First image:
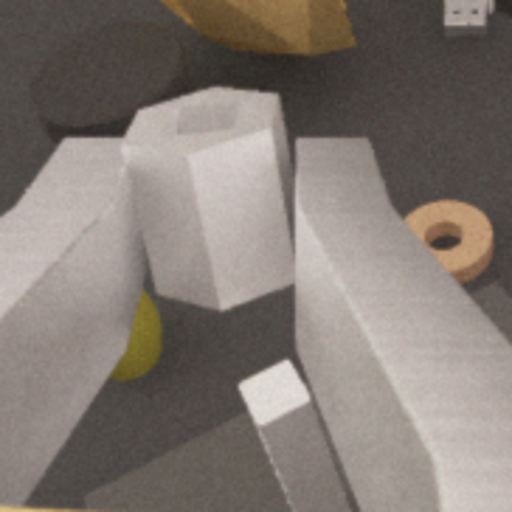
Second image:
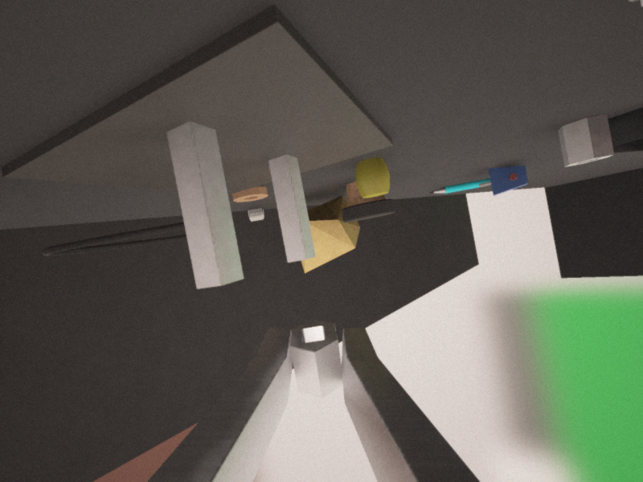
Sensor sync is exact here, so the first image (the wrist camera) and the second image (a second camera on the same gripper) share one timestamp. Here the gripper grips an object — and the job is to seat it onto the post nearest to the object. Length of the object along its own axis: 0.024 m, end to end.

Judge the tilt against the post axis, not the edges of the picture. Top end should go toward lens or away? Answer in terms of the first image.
toward
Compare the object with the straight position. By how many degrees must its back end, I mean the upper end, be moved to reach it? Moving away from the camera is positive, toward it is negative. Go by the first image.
-16°
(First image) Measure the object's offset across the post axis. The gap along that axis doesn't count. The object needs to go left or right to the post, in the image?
Left
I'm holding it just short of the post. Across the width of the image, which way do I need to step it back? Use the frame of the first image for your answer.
To the left.
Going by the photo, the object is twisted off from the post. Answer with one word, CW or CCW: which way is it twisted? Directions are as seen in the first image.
CW
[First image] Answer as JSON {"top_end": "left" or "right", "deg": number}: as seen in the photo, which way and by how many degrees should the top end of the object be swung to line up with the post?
{"top_end": "left", "deg": 8}
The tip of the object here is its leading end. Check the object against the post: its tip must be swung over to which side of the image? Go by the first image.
Right
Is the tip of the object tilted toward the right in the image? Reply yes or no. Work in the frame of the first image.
no
